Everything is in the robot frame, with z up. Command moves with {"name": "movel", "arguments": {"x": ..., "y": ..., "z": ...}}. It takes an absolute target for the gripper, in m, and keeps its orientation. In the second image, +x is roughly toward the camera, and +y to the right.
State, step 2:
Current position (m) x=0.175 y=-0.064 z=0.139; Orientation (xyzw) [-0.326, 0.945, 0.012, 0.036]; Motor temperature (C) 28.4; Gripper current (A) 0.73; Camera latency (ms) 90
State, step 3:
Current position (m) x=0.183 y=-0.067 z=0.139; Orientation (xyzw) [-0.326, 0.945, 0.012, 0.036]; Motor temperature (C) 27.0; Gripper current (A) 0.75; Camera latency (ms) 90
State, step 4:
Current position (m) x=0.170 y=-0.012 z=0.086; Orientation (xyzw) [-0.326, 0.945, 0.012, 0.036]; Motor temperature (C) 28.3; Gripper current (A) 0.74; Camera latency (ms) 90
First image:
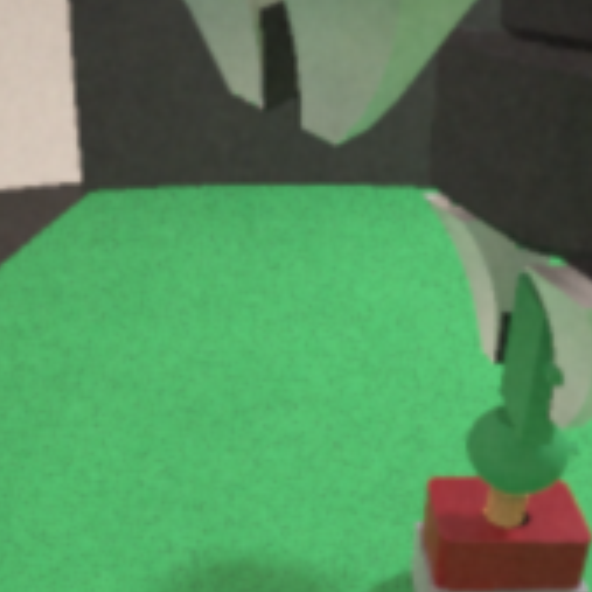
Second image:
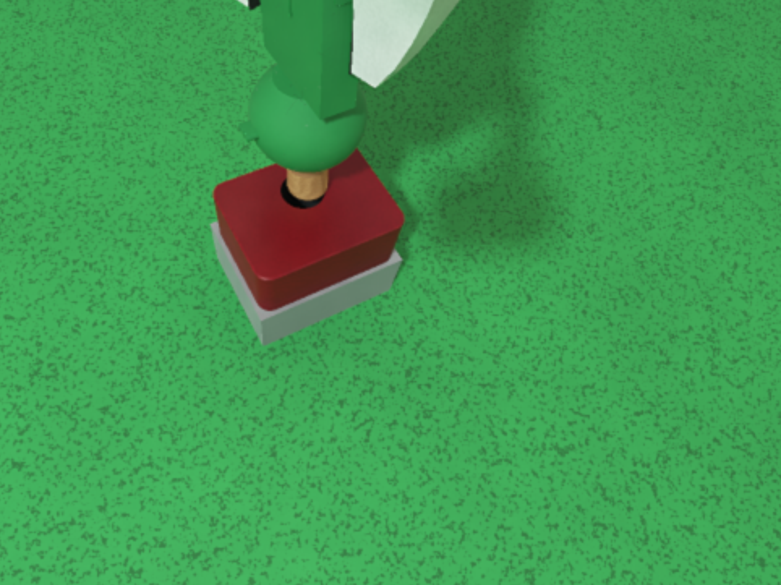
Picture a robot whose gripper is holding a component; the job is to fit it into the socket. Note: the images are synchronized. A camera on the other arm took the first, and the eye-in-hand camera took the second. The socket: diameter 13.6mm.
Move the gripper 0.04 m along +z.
{"name": "movel", "arguments": {"x": 0.170, "y": -0.012, "z": 0.126}}
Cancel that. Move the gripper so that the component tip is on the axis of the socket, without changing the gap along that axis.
{"name": "movel", "arguments": {"x": 0.171, "y": -0.014, "z": 0.086}}
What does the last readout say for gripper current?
0.74 A
